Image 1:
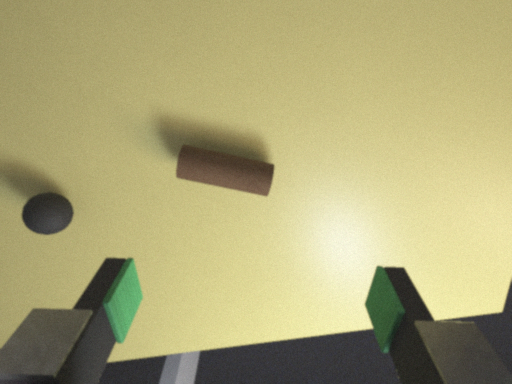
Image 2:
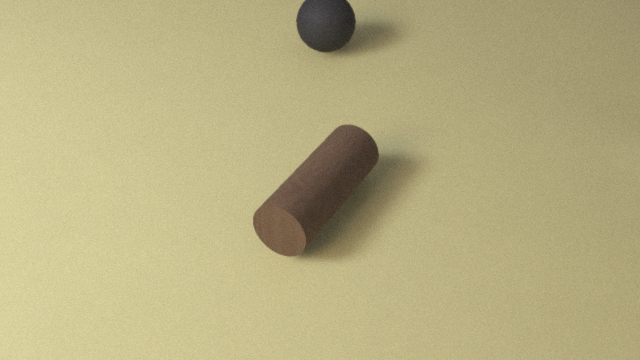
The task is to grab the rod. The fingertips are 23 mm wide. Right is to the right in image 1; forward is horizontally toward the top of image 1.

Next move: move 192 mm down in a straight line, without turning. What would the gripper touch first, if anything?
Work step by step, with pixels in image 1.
Path of the gripper's tip: [254, 281] to [258, 132]
Height above the table: 215 mm to 23 mm
Nothing is in the way.
Answer: Nothing
